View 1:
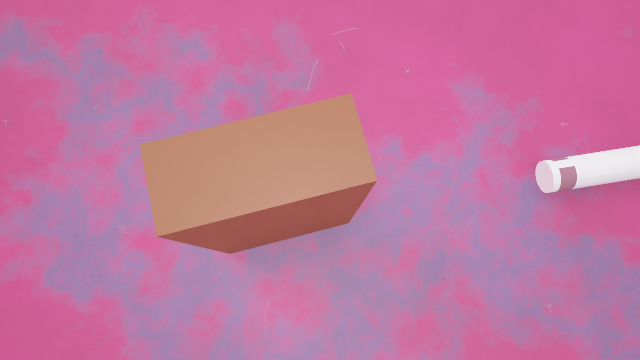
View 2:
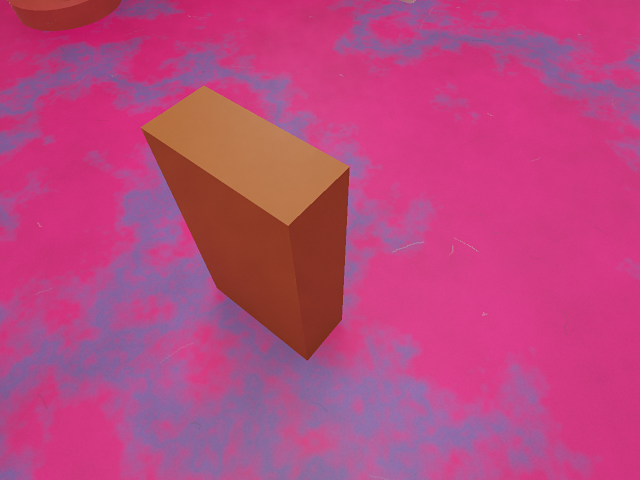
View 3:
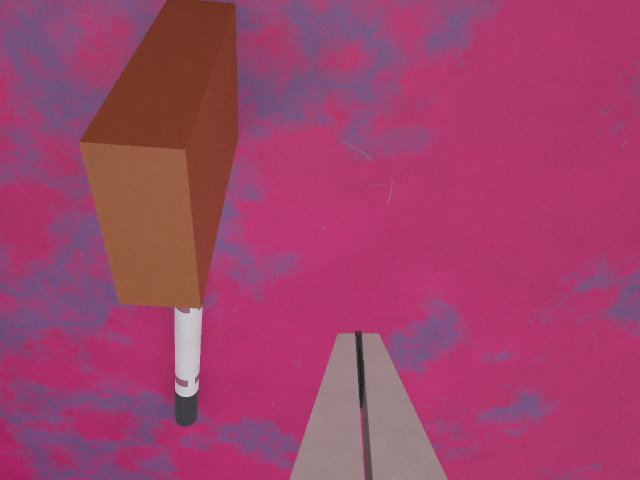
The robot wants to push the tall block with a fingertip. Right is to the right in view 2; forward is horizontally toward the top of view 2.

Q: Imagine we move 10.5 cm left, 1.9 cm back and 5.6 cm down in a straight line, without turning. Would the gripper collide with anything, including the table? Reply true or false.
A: true
